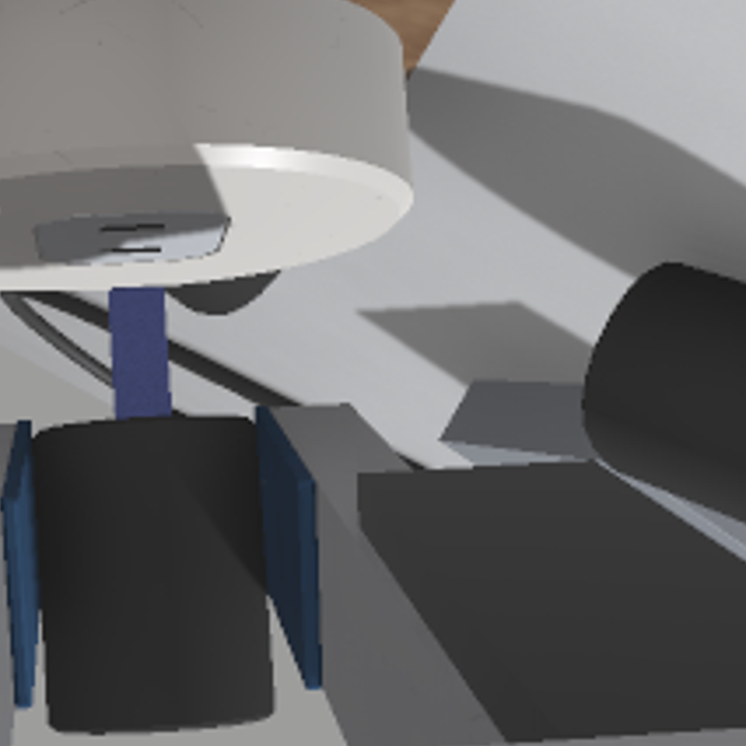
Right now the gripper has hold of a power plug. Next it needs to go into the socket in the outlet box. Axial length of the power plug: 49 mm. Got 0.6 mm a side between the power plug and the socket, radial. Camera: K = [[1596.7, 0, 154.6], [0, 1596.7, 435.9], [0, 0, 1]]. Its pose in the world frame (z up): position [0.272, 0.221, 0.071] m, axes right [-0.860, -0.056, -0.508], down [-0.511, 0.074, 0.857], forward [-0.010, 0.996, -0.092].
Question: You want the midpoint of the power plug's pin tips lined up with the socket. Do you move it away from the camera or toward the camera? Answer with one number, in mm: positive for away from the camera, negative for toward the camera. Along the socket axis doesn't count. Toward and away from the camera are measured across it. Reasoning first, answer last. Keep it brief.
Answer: Leading end at (135, 297), socket at (131, 239)
Gap along the axis ≈ 6.9 mm
Pushed straight in, it lands at (131, 238)
Its miss has a component of 0.8 px toward the camera
Scale that way ≈ 1.8 px/mm
Offset = 0.8 / 1.8 = 0.4 mm
=> 0.4

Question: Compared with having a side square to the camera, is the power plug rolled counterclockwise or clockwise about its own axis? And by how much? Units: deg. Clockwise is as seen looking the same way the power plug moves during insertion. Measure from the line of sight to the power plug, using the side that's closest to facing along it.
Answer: clockwise, 2°

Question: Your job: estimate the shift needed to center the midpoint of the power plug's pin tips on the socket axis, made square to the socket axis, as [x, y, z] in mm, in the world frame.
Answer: [0.0, 0.4, 0.0]

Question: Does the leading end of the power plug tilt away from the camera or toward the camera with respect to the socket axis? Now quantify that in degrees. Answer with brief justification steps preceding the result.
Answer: If it were straight, the power plug would be seen about 80° from end-on
It's seen about 80° from end-on
Its tail end leans 80 - 80 = 0°
=> 0°

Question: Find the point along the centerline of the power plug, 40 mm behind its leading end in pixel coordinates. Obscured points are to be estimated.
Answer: (156, 639)

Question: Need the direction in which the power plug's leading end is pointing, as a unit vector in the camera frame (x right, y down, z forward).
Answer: [-0.06, -0.99, 0.09]

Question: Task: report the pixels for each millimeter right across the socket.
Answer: 8.5
